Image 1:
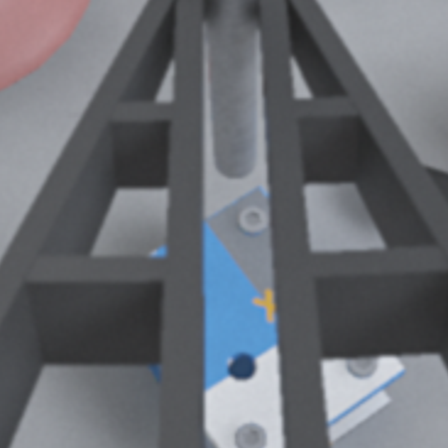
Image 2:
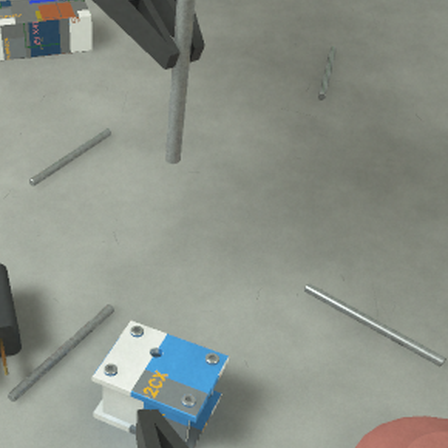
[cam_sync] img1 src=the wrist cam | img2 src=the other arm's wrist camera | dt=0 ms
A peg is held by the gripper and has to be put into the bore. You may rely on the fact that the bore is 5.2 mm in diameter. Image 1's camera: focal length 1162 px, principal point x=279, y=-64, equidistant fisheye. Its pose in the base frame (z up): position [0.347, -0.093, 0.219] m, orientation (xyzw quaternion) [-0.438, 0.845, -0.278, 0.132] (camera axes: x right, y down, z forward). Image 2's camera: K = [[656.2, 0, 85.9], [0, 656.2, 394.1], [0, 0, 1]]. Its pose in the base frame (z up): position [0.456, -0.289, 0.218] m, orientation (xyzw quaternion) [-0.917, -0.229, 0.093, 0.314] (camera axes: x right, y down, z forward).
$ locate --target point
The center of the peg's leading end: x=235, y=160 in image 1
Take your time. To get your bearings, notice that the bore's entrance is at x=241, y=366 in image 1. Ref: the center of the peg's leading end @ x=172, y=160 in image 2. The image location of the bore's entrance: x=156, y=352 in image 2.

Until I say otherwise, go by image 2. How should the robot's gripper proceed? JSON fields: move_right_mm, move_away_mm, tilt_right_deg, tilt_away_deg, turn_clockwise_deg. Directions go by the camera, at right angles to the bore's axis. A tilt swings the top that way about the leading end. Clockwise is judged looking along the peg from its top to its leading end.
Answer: {"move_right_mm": 0.0, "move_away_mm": 0.2, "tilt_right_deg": 0, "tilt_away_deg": 0, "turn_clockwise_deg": 0}
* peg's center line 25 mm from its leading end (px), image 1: x=232, y=42
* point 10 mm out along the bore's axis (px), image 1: x=240, y=351
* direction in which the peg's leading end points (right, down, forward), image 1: [-0.02, 0.59, 0.81]
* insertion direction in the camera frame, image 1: [-0.02, 0.59, 0.81]
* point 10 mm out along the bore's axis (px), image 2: x=157, y=335
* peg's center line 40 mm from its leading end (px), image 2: x=184, y=18
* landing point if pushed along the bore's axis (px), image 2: x=156, y=352
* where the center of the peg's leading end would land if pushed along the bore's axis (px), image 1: x=242, y=365
